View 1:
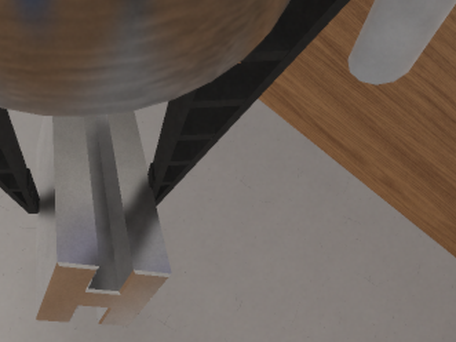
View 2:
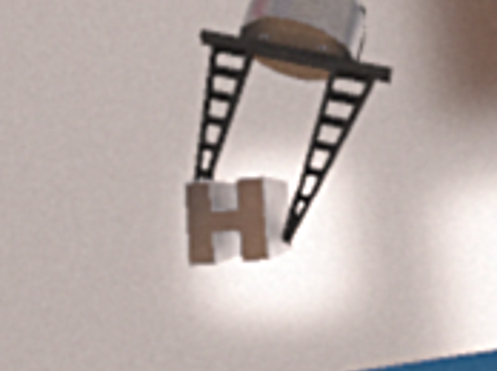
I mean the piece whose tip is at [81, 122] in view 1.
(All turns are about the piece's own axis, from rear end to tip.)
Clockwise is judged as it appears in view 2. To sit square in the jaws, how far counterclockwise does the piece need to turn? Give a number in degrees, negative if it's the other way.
-18.0
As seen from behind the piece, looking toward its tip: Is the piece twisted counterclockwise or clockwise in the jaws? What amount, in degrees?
clockwise, 18.0 degrees
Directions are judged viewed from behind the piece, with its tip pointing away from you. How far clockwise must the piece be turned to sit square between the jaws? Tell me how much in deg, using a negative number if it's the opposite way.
-18.0
